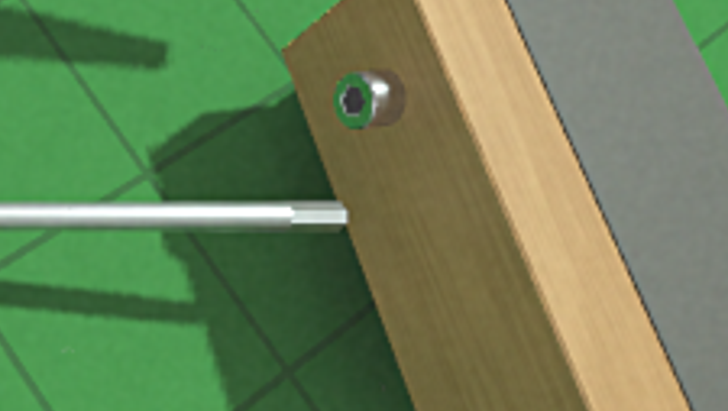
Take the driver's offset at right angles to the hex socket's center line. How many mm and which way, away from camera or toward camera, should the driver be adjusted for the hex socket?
2.4 mm toward the camera.
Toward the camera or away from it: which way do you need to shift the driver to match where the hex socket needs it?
Toward
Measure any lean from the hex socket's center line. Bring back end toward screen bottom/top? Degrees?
Toward screen bottom, 8°
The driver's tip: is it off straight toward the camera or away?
Toward, by 13°.
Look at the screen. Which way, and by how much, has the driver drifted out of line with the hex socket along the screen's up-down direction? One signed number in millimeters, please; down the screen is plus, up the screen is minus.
+19.3 mm
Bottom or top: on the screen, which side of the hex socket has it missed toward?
bottom
